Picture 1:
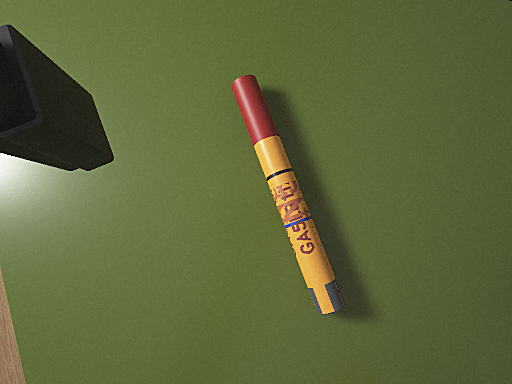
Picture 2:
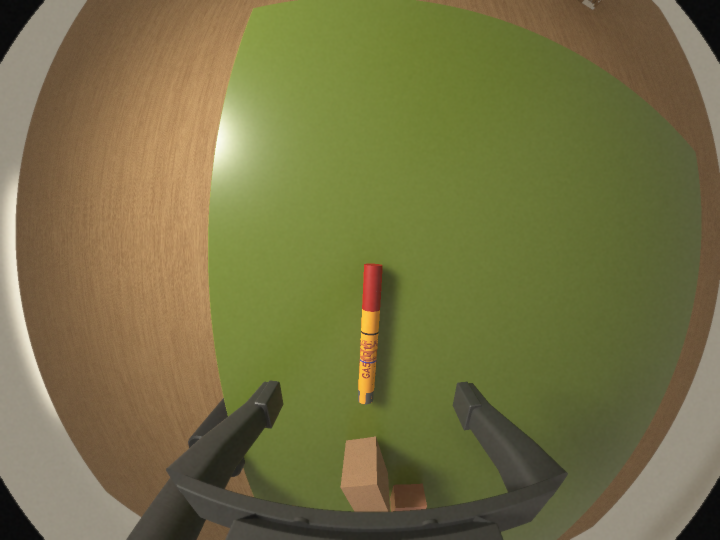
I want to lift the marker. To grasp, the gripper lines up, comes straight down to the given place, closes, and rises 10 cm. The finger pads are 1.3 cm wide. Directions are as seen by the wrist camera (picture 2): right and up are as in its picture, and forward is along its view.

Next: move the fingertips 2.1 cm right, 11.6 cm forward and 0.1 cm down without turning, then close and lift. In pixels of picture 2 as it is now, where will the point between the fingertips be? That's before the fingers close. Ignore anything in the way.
(386, 340)

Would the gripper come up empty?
No.

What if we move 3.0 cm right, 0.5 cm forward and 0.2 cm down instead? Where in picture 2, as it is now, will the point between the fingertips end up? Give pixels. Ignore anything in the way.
(422, 394)

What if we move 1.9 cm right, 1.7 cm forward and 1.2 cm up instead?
(400, 366)
